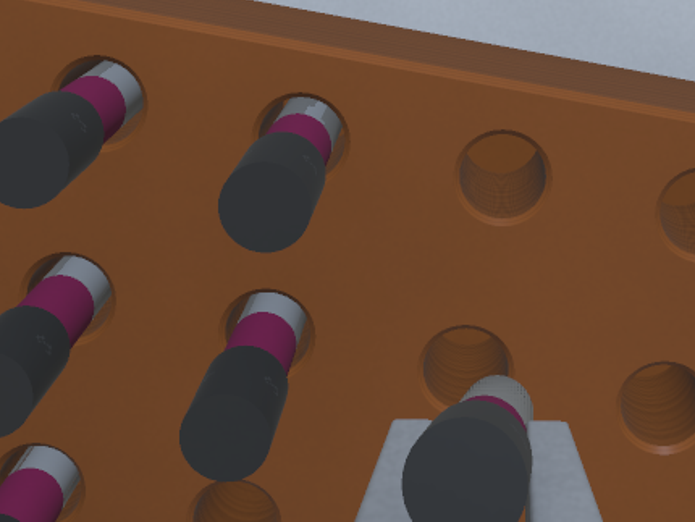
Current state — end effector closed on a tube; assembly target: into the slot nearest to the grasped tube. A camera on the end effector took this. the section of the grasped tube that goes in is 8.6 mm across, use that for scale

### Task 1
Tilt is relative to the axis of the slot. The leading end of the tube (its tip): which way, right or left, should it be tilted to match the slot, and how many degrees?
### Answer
Left, 4°
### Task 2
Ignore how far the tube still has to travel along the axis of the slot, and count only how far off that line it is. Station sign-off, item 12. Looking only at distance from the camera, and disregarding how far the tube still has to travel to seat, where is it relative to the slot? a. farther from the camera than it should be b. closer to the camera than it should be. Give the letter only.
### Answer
b
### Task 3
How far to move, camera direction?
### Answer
3.8 mm away from the camera.
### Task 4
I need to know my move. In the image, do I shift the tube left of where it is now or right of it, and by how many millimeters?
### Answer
Left of it, 4.1 mm
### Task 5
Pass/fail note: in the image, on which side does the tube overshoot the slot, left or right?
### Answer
Right
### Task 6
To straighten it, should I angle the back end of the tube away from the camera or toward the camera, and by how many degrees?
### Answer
Away from the camera, 19 degrees
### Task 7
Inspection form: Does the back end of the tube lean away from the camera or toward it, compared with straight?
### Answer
The back end leans 19° toward the camera.
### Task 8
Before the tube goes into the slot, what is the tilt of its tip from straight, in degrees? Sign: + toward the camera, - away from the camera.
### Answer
-19°
